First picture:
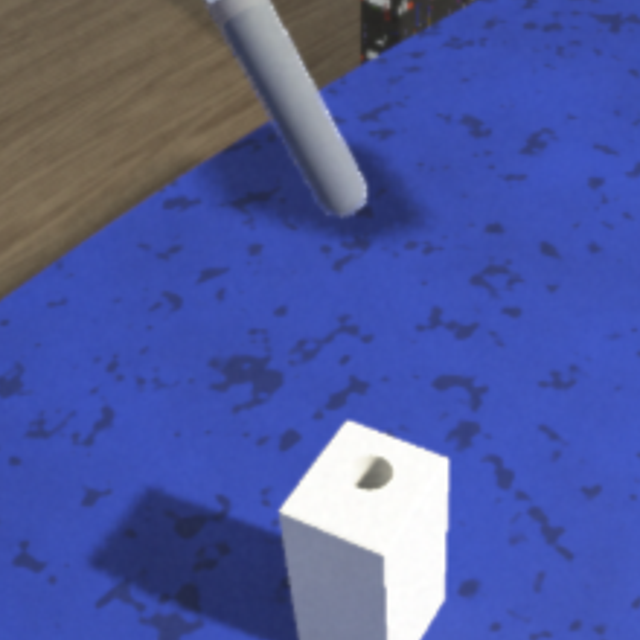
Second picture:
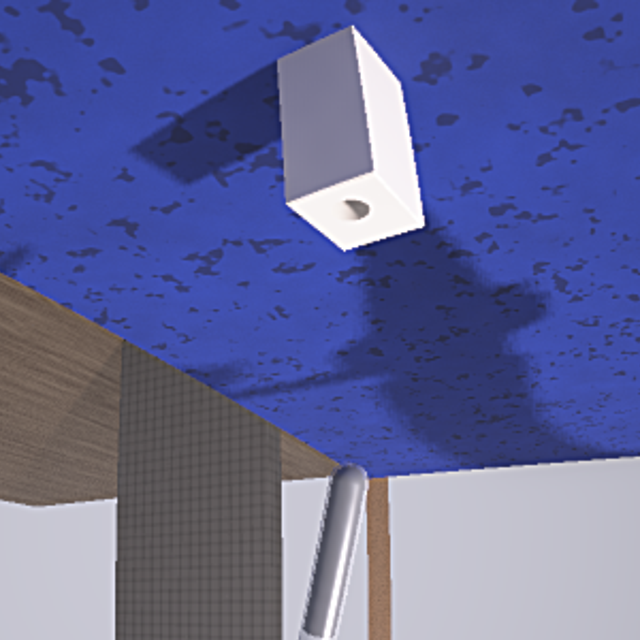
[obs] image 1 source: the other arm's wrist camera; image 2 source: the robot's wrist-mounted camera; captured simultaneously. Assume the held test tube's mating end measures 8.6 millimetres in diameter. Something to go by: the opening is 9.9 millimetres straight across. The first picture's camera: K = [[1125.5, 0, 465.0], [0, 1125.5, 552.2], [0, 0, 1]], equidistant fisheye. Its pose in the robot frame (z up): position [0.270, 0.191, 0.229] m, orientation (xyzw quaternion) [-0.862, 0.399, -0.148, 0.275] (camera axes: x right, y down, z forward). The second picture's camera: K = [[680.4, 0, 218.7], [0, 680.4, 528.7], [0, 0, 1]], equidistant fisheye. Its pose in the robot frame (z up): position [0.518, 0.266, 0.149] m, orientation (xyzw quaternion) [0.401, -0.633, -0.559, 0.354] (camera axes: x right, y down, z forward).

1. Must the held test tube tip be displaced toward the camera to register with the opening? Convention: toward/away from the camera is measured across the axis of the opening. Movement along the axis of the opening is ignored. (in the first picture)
yes
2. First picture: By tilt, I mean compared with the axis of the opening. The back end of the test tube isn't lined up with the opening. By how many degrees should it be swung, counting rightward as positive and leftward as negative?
+22°
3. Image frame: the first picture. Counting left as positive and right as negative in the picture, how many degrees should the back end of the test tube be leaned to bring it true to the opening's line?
-22°
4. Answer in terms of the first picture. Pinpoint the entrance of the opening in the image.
[370, 472]
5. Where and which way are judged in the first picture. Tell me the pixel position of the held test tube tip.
[350, 210]
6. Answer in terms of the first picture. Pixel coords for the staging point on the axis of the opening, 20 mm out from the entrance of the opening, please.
[367, 405]
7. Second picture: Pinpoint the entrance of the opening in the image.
[350, 210]
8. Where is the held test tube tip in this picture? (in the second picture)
[352, 462]
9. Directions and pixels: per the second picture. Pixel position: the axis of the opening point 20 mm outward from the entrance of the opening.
[356, 280]
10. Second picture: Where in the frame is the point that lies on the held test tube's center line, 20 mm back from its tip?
[335, 551]
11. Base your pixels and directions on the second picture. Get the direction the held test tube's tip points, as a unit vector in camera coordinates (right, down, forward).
[0.15, -0.96, -0.22]
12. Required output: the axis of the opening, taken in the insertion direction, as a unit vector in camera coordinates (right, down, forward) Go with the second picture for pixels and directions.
[0.00, -0.99, 0.12]
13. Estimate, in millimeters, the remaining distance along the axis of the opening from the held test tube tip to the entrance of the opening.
64 mm
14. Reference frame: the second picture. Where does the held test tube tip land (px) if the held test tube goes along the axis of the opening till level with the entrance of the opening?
[336, 210]
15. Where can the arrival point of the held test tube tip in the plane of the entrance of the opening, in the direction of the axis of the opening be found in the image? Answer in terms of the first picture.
[362, 461]
